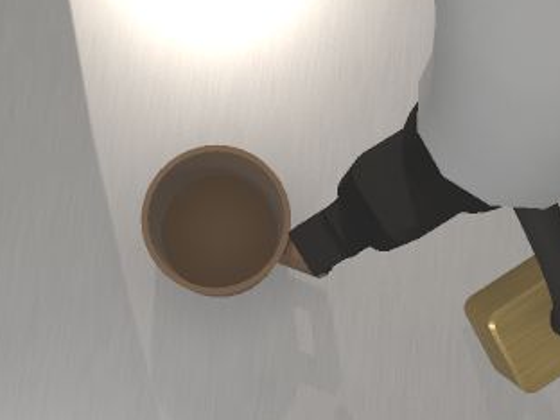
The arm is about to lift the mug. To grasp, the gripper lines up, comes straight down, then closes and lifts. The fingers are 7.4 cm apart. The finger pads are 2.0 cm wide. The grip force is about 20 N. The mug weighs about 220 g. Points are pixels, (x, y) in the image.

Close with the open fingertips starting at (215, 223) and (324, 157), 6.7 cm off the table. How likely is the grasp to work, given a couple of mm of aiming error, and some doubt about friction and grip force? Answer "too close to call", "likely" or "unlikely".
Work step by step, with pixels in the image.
Way in: clear.
The fingers overlap it by 1.9 cm from their tips.
Width at the pads: 0.4 cm
Once gripped, the pads press on it about 10° from head-on.
Weight: about 220 g
Center of mass: (227, 231), 3.5 cm horizontally from the middle of where it's gripped
The pads can hold that.
Answer: likely
